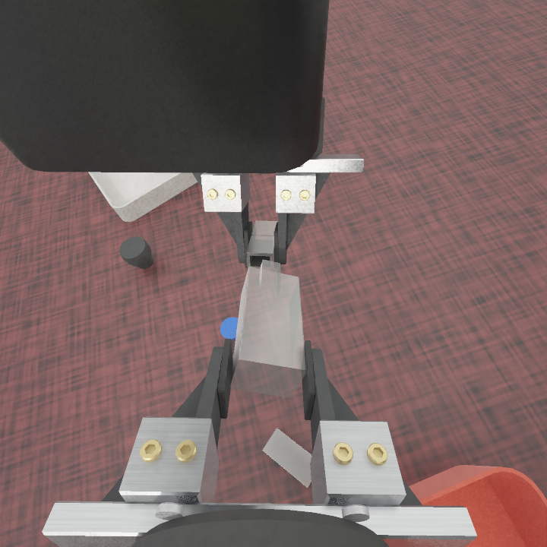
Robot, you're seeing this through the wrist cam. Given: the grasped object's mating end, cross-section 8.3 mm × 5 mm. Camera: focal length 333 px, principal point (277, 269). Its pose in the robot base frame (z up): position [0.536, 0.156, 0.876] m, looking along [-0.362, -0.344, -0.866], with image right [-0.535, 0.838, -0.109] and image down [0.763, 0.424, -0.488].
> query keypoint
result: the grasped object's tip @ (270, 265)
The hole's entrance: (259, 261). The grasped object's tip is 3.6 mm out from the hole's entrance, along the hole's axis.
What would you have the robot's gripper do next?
Swing the grasped object's tail end 5 degrees left, pivoting on its tip. Roll it 15 degrees counterclockwise, as seen from its tail end. Shift the grasped object 5 mm left and 2 mm away from the camera. Then slide it straight in.
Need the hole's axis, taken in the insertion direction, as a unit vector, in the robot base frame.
[-0.78, -0.46, -0.42]
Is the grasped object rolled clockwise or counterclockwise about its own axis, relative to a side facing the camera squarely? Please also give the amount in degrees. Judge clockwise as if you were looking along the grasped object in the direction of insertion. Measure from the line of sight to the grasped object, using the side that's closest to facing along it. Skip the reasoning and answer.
clockwise, 13 degrees
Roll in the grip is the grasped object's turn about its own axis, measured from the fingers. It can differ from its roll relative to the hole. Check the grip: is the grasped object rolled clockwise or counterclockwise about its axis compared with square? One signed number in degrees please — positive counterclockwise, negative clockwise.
-13
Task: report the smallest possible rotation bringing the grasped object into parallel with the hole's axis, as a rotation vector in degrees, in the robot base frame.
[3, -1, -4]
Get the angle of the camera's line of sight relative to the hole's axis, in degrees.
36 degrees
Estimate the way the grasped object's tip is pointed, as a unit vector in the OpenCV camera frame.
[0.00, -0.62, 0.78]
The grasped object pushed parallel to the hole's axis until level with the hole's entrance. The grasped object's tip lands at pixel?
(270, 260)
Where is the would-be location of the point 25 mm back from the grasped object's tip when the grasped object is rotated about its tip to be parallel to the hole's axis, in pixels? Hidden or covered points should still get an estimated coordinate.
(264, 300)
